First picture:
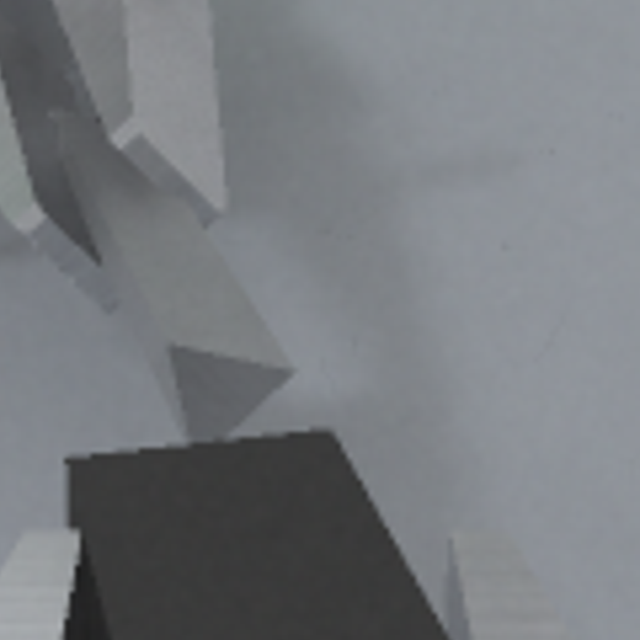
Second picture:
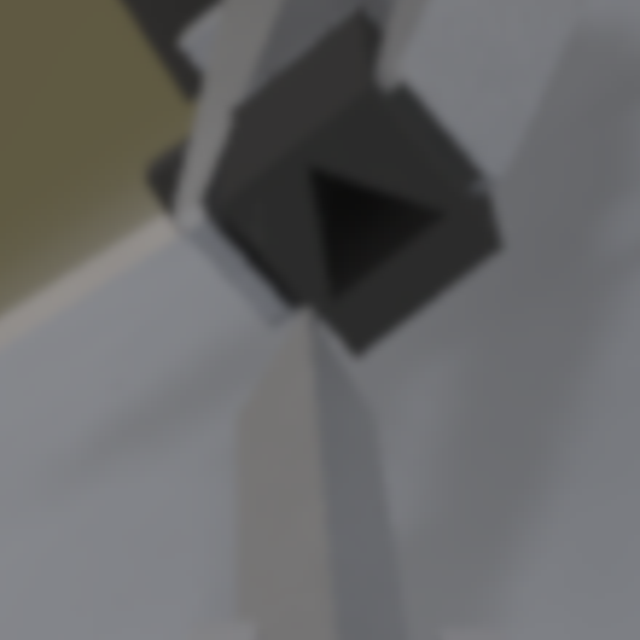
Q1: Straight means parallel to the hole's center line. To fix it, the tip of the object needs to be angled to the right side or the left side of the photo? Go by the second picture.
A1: It needs to be angled to the right side.
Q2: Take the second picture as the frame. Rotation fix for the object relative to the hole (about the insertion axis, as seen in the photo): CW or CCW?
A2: CCW
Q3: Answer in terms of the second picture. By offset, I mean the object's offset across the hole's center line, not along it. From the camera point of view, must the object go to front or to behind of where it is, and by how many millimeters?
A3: To front, 4.1 mm
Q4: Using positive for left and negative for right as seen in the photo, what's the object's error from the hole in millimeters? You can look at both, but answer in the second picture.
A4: +5.9 mm
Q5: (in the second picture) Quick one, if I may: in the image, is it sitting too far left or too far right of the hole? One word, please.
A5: left
